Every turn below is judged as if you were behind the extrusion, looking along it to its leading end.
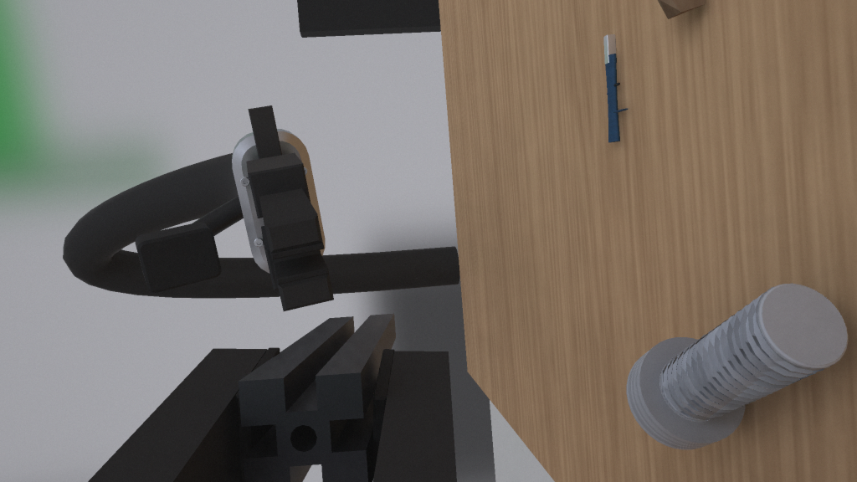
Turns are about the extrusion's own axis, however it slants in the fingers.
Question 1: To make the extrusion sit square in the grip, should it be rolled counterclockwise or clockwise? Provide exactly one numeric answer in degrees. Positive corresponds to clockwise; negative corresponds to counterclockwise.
5
